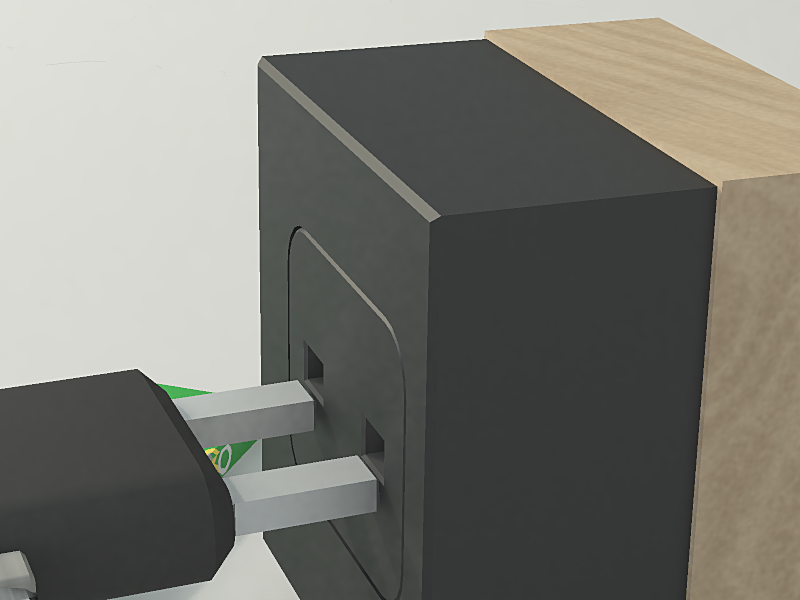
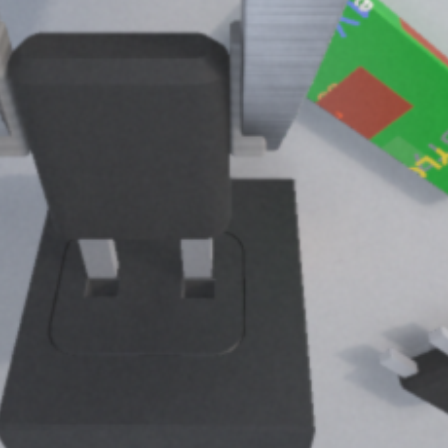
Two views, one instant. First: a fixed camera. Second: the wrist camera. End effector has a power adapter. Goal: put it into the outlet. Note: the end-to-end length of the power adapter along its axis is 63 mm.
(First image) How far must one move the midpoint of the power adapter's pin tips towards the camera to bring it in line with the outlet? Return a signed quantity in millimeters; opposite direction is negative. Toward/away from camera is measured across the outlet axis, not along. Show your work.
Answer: The first image: tip at (339, 441), outlet at (341, 409)
The second image: tip at (151, 272), outlet at (150, 287)
Let g be the gap along the axis, d the offset away from the first image's camera, and s the offset downward in the first image
s ≈ 3.7 mm
In the first image it looks 0.8 mm out along the axis: 0.96 g + 0.28 d = 0.8
In the second image it looks 0.5 mm across the axis (right is positive): 0.96 d - 0.27 s = 0.5
Solving: g = 0.4 mm, d = 1.6 mm
Answer: +1.6
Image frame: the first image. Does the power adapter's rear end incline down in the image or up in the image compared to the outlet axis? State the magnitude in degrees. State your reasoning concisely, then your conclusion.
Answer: Tip at (339, 441)
30 mm back along its center line: (86, 483)
If it were straight, that would be at (85, 477)
The difference has a component of 5.7 px down in the image
At about 8.93 px/mm, that's 5.7 / 8.93 = 0.6 mm
Its rear end leans asin(0.6 / 30) = 1° that way, so its tip points up in the image
Answer: down, 1 degree
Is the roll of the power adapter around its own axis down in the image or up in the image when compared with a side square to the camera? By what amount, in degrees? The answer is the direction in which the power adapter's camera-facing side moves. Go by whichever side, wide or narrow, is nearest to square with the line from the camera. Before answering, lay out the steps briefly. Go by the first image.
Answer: Across its tip, its midline runs from (338, 426) to (339, 457)
Square to the camera, that would run from (336, 424) to (341, 458)
So it's rolled about 27° down in the image
Answer: down, 27 degrees
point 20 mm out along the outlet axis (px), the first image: (173, 432)
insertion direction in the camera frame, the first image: [0.94, -0.11, 0.32]
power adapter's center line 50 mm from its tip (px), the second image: (125, 105)
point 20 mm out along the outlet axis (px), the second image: (143, 233)
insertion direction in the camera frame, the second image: [-0.02, 0.67, 0.74]
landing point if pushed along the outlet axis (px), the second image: (151, 273)
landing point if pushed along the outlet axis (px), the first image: (342, 441)
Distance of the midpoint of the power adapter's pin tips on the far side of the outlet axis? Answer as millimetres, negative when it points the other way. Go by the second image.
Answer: +4.0
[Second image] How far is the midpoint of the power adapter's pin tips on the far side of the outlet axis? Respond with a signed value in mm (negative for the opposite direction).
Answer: +4.0
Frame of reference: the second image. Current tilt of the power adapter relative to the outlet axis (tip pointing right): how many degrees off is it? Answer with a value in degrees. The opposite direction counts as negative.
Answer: +1
